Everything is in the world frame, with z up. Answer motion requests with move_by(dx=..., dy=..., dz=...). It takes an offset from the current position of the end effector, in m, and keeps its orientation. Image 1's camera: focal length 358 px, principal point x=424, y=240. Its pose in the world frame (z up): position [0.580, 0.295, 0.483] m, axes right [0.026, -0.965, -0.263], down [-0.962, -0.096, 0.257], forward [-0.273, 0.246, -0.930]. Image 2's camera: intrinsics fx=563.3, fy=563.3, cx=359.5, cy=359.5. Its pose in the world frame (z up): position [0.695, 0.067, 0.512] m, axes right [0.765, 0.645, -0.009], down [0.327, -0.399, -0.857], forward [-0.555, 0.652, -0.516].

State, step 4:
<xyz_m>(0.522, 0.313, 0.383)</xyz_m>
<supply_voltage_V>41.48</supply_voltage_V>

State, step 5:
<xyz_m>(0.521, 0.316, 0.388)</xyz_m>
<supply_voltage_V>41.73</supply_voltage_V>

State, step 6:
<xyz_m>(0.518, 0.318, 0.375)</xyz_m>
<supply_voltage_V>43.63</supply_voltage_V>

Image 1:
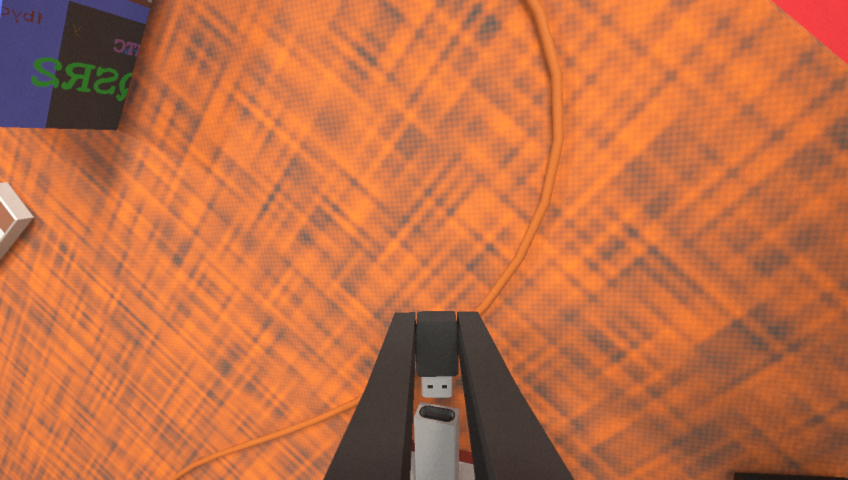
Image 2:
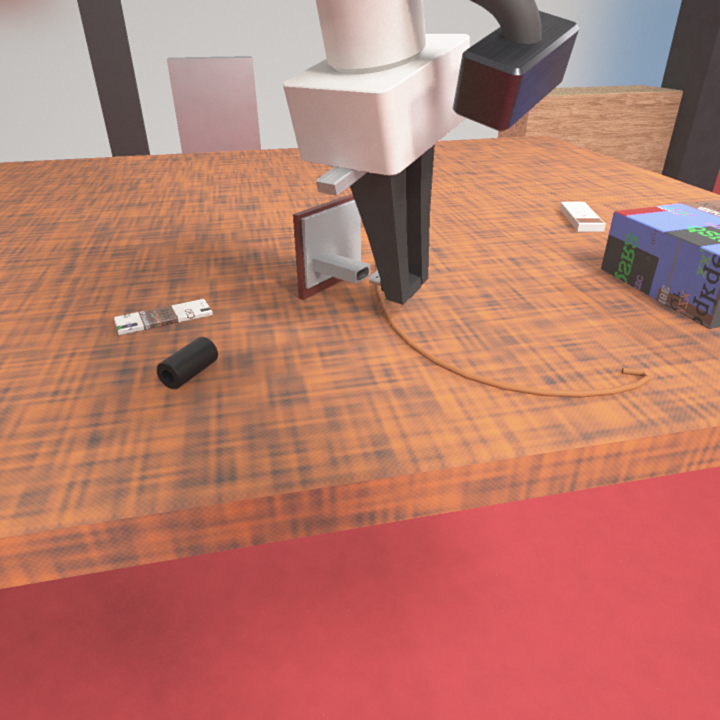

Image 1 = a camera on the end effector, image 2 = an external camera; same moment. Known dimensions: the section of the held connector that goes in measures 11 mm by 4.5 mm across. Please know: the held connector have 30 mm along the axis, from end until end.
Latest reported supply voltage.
43.63 V
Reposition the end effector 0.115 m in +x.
move_by(dx=0.115, dy=0.000, dz=0.000)
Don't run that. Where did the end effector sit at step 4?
(0.522, 0.313, 0.383)
